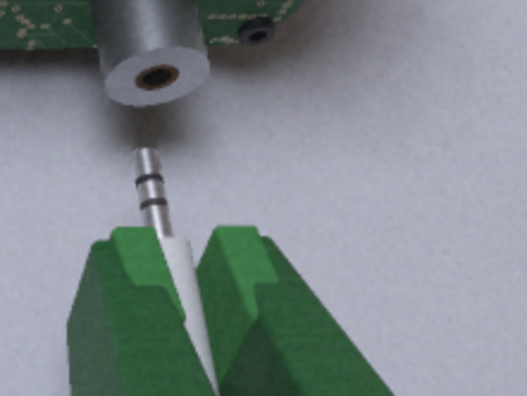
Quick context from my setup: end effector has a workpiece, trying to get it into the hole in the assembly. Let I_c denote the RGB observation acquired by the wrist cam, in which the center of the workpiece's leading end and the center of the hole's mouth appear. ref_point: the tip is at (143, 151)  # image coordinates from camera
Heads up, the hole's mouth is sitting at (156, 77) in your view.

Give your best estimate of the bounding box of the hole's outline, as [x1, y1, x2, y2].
[141, 69, 171, 85]

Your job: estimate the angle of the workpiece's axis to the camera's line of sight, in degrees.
63.1

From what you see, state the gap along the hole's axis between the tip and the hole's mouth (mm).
11.3

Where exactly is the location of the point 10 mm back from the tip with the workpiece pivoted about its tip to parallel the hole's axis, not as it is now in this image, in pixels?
(156, 219)

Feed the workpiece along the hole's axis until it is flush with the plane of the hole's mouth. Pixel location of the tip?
(130, 78)

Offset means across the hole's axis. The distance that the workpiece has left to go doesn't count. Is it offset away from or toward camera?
Toward

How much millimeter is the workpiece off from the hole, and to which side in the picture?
3.4 mm to the left
